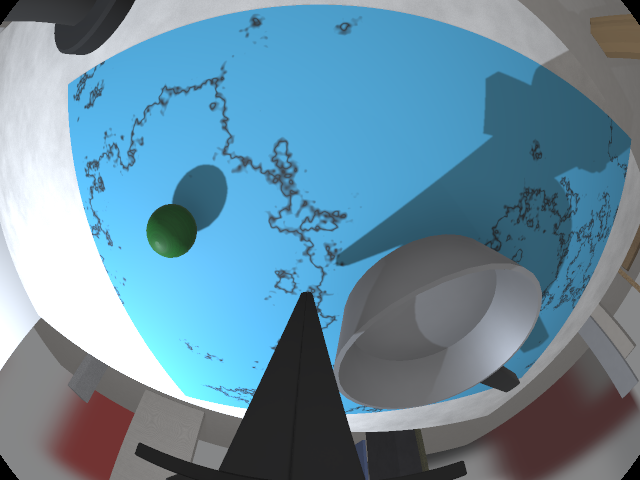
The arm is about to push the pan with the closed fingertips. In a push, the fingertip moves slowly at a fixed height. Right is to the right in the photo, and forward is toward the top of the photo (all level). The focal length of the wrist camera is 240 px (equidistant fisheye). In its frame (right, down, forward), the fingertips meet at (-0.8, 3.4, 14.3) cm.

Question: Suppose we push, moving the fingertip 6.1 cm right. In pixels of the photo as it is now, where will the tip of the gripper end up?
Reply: (403, 294)

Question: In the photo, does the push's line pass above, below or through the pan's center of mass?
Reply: Above it

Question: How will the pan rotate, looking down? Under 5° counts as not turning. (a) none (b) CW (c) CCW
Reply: b
